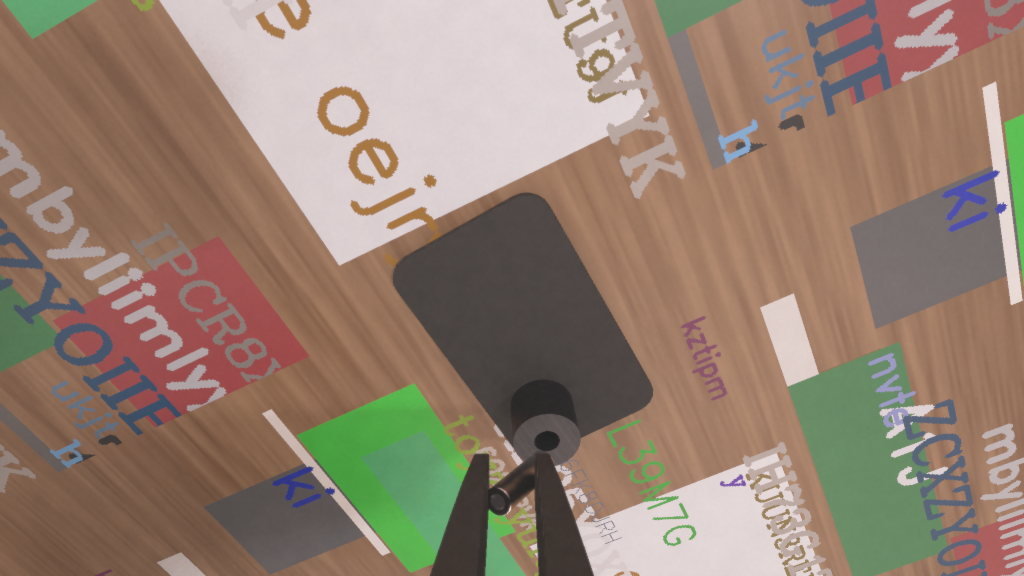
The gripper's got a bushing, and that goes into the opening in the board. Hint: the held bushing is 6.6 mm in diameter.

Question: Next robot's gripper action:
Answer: Tilt the bushing's back end 27° to the right and 24° away from the viewer, pivoting on its tip. Shift the bushing 0.20 cm to the right and 0.14 cm away from the viewer. Then push it straight in.
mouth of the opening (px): (547, 441)
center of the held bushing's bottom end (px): (542, 463)
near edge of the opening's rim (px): (545, 431)
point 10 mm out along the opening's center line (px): (551, 467)
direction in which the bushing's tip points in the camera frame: [0.46, -0.12, 0.88]
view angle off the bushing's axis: 33°
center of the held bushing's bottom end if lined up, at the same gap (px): (550, 466)
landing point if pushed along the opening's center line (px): (538, 438)
